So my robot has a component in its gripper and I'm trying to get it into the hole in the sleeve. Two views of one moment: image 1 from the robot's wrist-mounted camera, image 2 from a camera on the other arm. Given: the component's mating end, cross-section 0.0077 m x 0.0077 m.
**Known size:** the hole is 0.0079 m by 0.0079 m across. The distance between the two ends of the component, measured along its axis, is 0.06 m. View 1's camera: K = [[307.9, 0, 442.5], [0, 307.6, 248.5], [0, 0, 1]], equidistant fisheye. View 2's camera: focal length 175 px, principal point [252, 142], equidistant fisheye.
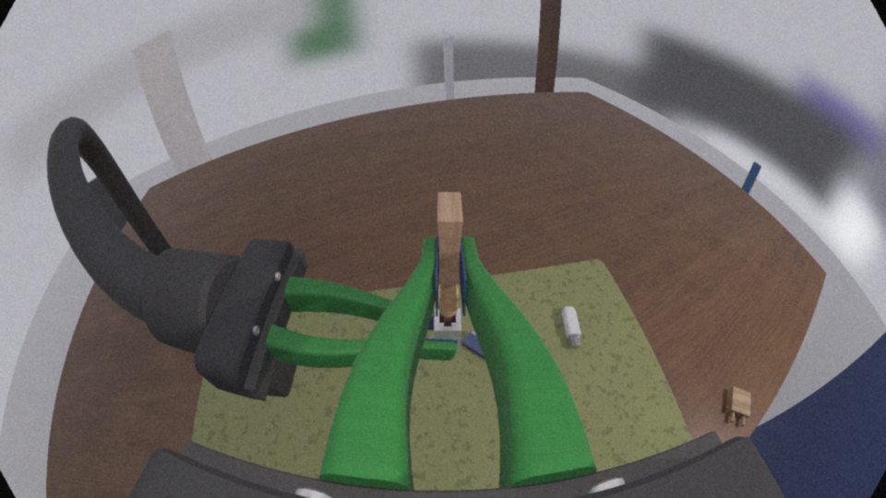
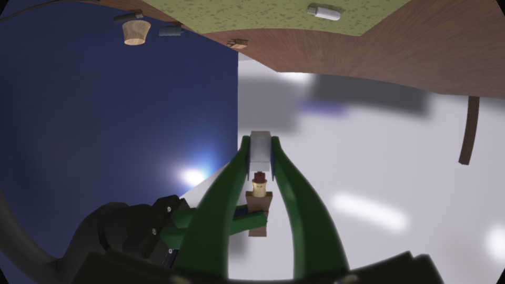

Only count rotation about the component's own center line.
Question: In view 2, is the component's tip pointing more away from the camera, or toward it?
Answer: Toward
